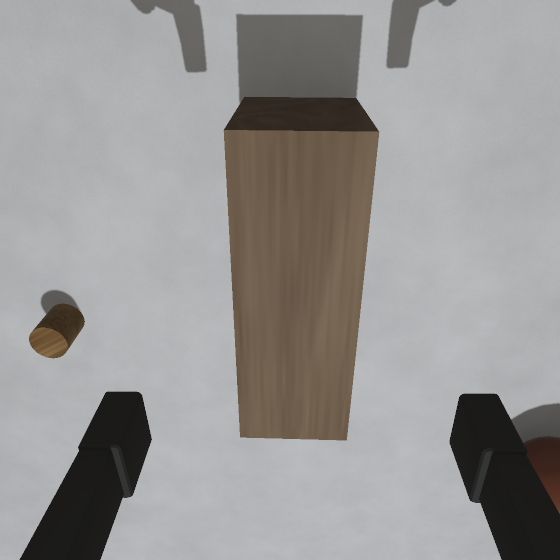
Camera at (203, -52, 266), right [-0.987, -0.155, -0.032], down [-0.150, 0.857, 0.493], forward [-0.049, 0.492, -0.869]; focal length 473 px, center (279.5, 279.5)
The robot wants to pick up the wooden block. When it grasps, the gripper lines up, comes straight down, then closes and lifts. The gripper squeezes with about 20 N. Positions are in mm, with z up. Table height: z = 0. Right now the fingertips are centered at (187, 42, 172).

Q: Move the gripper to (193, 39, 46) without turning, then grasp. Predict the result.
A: It's held firmly, and lifts cleanly.
